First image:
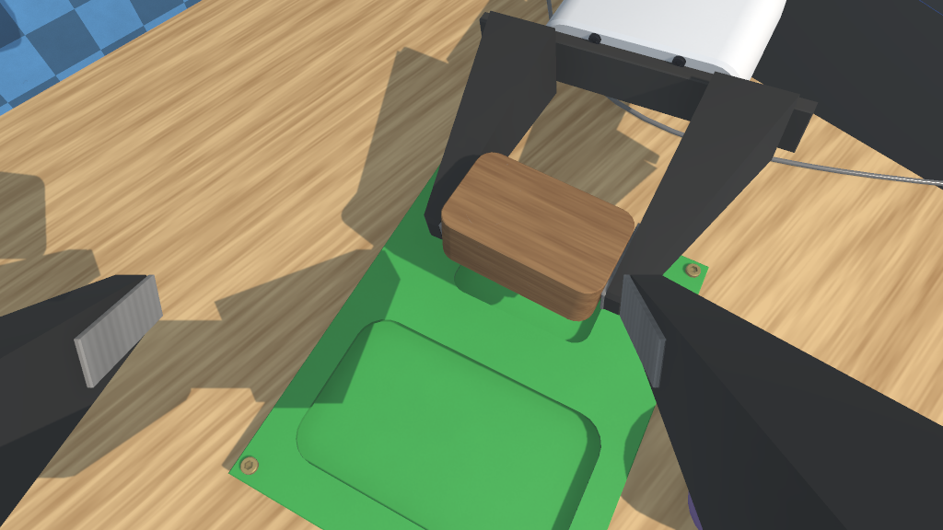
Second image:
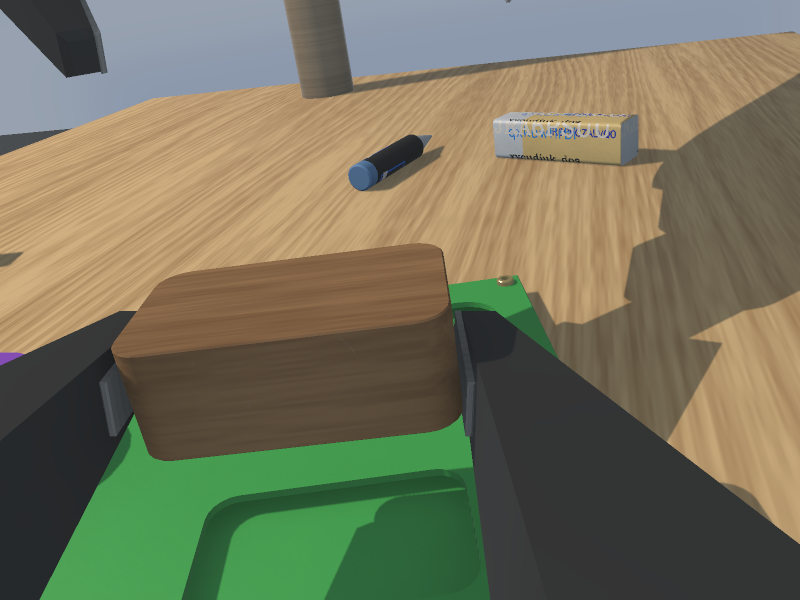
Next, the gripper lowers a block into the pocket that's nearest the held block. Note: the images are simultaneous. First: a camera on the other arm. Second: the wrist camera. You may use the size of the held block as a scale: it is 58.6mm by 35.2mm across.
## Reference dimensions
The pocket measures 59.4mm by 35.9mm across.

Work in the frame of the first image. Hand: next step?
Roll the block 2° counterclockwise, as seen from its upper end. Move the block 2.7 mm right and 5.8 mm to the far side. Then guide it straight in.
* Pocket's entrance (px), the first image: (532, 280)
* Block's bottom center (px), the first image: (531, 251)
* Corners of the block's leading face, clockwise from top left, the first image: (484, 183), (626, 250), (584, 328), (436, 252)
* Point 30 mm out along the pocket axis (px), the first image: (540, 242)
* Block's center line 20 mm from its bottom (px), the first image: (537, 221)
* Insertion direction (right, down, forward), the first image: [-0.01, 0.48, 0.88]
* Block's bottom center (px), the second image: (310, 392)
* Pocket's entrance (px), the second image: (332, 539)
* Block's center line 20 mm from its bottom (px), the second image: (290, 302)
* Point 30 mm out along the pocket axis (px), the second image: (305, 422)
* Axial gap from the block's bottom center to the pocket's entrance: 32.6 mm
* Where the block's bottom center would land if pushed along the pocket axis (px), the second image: (338, 517)
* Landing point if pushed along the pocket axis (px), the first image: (523, 291)
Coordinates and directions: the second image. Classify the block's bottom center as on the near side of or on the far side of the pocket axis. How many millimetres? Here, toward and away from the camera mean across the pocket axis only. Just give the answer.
Far side, 6.0 mm
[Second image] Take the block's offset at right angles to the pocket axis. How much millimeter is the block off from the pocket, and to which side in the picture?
2.3 mm to the right
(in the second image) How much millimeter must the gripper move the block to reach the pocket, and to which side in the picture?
2.3 mm to the left
